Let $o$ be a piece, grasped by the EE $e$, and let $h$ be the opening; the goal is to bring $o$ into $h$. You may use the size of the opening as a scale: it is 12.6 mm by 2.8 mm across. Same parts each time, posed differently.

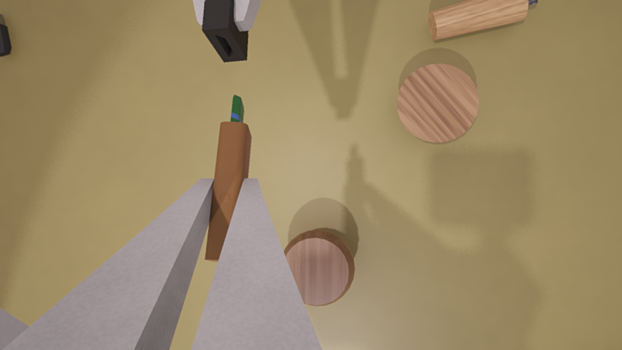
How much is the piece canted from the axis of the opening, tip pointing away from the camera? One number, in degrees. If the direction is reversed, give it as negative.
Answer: 0
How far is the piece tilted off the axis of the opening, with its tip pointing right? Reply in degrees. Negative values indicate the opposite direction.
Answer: 2
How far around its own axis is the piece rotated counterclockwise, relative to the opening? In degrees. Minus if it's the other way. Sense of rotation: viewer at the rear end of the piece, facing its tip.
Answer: -11
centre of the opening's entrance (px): (225, 46)
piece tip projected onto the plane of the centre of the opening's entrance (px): (242, 48)

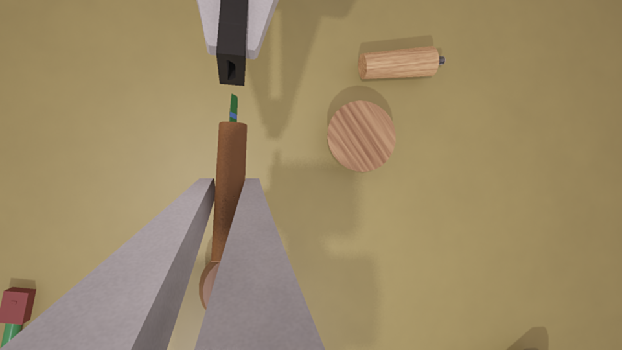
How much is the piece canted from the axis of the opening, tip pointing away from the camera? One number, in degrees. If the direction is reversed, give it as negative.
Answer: -3
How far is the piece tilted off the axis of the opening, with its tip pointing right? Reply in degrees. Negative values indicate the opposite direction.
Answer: -1
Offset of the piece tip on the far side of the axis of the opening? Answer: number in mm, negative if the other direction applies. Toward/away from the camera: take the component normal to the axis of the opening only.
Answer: -1.1
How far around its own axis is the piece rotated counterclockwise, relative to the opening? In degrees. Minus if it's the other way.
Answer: -4
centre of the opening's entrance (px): (231, 70)
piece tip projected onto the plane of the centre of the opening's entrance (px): (235, 69)

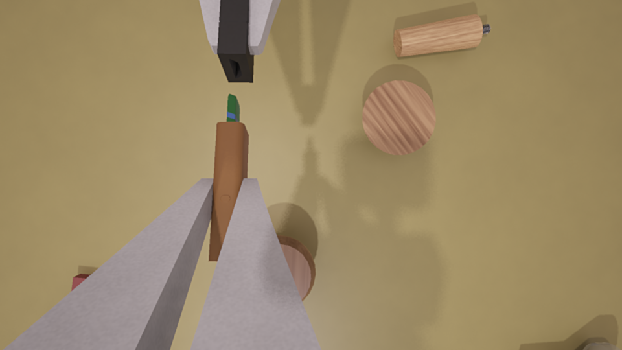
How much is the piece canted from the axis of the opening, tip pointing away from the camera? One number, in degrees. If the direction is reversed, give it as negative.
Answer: 0
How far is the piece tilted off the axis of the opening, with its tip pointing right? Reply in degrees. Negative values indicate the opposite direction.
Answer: 0
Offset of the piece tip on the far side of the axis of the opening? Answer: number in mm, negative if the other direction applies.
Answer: 0.0
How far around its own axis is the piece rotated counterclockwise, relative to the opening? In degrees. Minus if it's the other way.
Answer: 0
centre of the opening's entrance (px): (236, 69)
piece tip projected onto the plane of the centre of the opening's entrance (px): (236, 69)

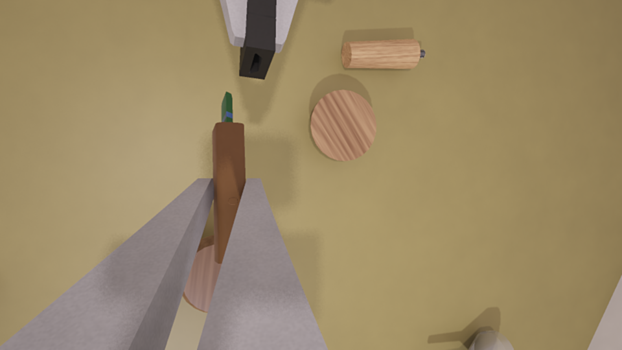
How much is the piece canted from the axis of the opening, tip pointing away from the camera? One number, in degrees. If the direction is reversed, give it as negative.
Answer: -5
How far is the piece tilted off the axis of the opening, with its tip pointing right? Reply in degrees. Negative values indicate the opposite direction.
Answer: -4
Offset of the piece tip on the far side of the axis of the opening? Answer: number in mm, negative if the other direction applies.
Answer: 2.7
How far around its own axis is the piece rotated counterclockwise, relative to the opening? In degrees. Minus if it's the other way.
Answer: -3
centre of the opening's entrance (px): (256, 64)
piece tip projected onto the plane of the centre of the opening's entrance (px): (228, 66)
